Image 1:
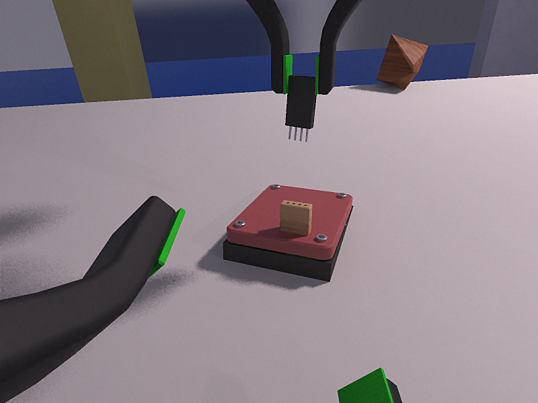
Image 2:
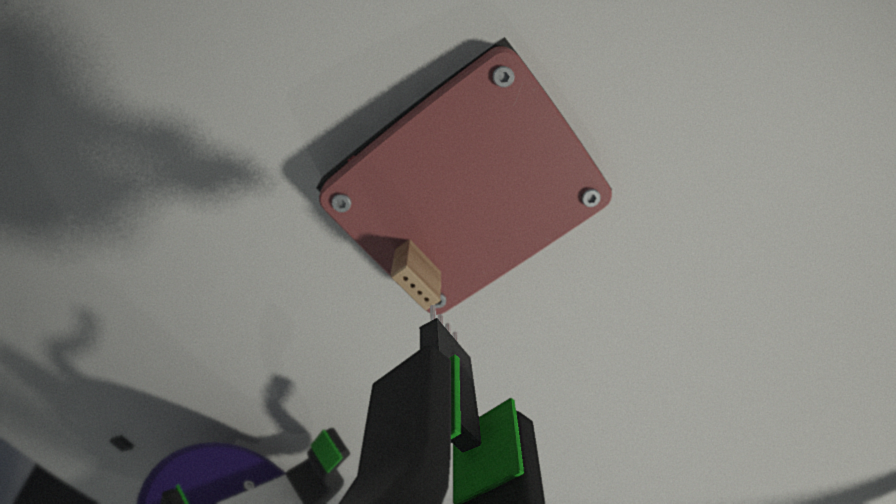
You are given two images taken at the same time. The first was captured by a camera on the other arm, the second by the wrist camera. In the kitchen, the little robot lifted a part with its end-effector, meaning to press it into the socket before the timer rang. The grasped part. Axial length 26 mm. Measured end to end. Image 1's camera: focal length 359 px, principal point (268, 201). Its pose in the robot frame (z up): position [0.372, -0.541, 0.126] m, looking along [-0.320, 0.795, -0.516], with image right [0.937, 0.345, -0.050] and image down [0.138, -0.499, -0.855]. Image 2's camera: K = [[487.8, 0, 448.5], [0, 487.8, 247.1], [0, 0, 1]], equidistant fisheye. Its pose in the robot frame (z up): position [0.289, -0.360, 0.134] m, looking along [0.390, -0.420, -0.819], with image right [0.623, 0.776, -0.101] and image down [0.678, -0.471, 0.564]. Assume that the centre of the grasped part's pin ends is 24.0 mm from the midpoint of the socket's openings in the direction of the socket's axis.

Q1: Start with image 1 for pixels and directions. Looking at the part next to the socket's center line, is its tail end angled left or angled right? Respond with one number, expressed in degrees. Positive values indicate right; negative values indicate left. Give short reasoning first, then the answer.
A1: Tip at (297, 140)
20 mm back along its center line: (302, 91)
If it were straight, that would be at (299, 91)
The difference has a component of 2.8 px right
At about 2.52 px/mm, that's 2.8 / 2.52 = 1.1 mm
Its tail end leans asin(1.1 / 20) = 3° that way, so its tip points left
=> 3
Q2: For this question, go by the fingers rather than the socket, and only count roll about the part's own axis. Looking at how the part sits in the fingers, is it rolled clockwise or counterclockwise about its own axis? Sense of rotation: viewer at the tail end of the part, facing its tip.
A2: Clockwise
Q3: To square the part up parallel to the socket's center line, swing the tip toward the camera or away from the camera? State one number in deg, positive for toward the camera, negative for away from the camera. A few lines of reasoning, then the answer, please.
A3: If it were straight, the part would be seen about 76° from end-on
It's seen about 77° from end-on
Its tail end leans 77 - 76 = 1° away from the camera, so its tip points toward the camera
=> -1
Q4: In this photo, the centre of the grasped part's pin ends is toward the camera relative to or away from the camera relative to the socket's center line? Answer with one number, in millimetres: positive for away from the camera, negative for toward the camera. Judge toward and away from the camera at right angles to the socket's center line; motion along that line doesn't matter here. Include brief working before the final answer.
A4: Image 1: tip at (297, 140), socket at (296, 203)
Image 2: tip at (444, 320), socket at (415, 289)
Let g be the gap along the axis, d the offset away from image 1's camera, and s the offset to the right in image 1
s ≈ -0.1 mm
In image 1 it looks 26.7 mm out along the axis: 0.91 g + 0.41 d = 26.7
In image 2 it looks 5.2 mm out along the axis: 0.57 g - 0.72 d + 0.4 s = 5.2
Solving: g = 24.0 mm, d = 11.8 mm
=> 11.8
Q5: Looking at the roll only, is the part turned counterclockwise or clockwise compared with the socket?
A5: Clockwise
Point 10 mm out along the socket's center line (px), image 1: (297, 181)
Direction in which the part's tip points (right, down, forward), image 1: [-0.05, 0.92, 0.39]
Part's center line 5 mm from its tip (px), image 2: (445, 338)
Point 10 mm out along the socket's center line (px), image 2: (413, 315)
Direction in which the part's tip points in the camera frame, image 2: [-0.06, -0.51, 0.86]
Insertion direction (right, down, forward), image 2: [-0.01, -0.49, 0.87]
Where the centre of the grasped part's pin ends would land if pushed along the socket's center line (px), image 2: (444, 254)
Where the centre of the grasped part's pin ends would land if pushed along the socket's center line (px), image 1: (296, 193)
